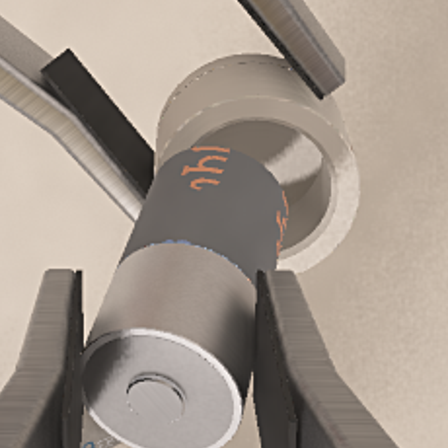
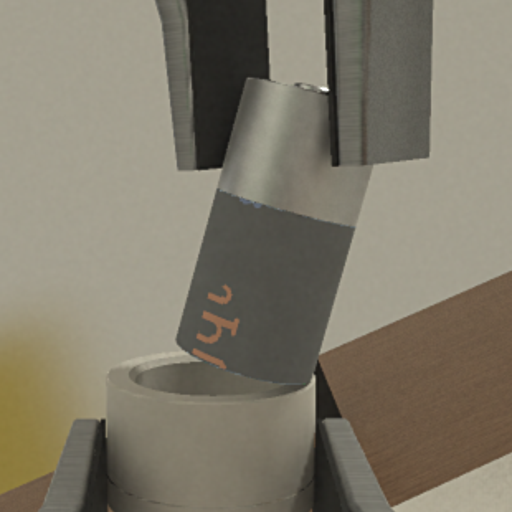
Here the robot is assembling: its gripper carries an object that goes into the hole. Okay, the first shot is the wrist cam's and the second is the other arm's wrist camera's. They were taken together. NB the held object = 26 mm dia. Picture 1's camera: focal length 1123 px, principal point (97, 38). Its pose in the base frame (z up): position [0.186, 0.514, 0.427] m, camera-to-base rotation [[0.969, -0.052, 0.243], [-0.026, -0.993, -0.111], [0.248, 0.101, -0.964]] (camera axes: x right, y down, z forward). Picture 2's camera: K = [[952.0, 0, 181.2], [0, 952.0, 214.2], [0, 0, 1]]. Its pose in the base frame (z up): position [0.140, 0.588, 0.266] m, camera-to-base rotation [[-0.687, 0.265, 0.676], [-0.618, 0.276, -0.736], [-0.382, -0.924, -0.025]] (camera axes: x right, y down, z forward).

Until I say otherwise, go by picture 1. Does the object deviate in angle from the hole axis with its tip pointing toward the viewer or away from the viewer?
Toward

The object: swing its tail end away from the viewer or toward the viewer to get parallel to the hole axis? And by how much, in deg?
Toward, 8.0°

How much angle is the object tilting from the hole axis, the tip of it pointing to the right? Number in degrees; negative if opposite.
+12.8

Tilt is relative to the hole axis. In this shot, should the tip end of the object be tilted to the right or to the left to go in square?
It should be tilted to the left.

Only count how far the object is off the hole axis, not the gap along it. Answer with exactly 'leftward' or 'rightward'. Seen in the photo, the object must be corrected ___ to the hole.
rightward

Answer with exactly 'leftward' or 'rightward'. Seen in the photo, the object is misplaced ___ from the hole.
leftward
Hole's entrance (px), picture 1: (256, 192)
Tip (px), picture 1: (218, 203)
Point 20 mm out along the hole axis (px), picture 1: (262, 243)
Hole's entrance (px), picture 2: (210, 373)
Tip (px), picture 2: (243, 359)
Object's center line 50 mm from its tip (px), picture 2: (317, 95)
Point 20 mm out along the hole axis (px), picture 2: (210, 268)
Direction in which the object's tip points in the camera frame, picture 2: [-0.26, 0.96, 0.10]
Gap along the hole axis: 4 mm
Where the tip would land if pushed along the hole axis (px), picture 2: (242, 379)
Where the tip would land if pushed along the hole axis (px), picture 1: (218, 194)

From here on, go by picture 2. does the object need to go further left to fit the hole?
yes

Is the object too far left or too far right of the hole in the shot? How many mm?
Right, 6 mm
